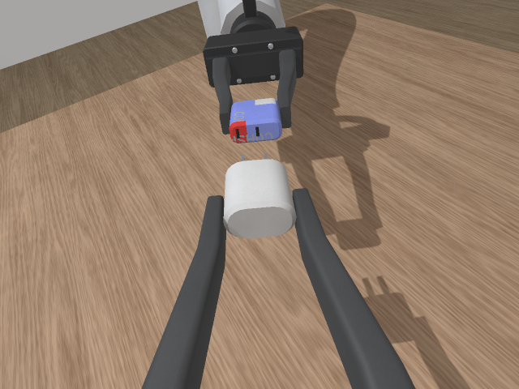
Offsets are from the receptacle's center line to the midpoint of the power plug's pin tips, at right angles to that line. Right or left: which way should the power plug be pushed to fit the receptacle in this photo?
It should be pushed to the left.
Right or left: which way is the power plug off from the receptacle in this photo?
It's off to the right.
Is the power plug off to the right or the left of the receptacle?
It's off to the right.
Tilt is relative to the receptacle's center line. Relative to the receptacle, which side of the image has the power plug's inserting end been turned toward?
Left
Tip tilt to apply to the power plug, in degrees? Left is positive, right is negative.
-2°
